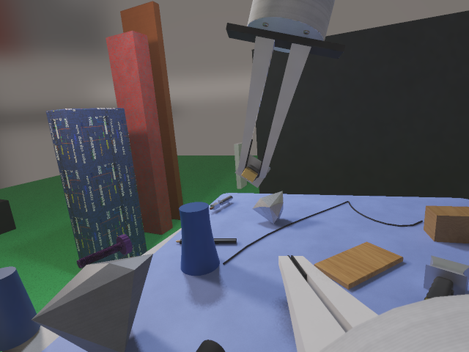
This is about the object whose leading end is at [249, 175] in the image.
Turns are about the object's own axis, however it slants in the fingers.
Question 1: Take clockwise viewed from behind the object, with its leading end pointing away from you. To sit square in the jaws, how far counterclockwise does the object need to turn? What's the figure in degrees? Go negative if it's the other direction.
-20
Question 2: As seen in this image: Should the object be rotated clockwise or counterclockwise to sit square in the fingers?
counterclockwise
